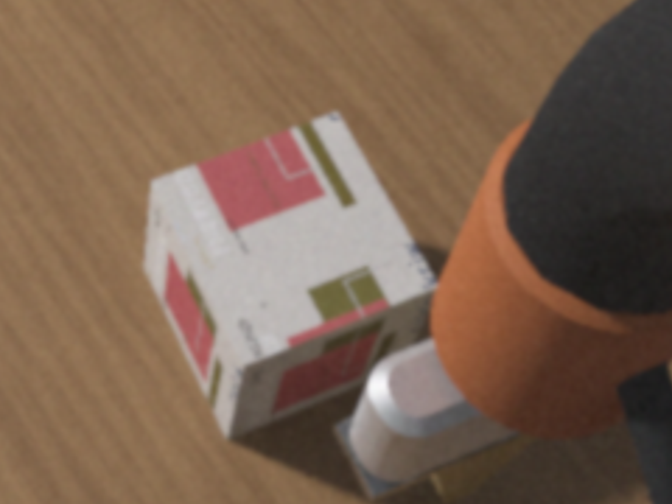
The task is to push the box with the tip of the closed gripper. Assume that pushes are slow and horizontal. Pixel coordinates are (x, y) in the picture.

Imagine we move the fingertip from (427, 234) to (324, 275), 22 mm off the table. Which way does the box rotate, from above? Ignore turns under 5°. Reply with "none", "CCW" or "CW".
none
